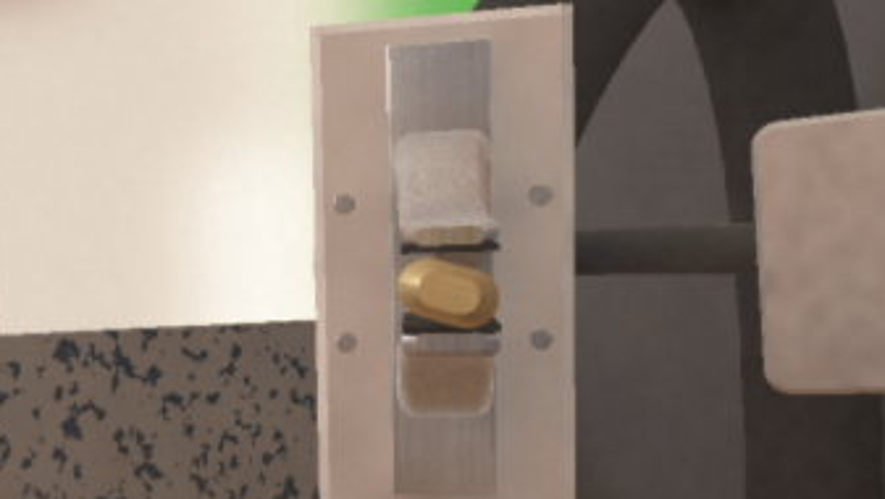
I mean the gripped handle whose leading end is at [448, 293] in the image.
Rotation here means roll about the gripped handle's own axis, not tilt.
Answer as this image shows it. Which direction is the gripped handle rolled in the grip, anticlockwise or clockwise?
clockwise

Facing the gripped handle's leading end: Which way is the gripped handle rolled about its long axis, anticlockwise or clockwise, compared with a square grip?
clockwise
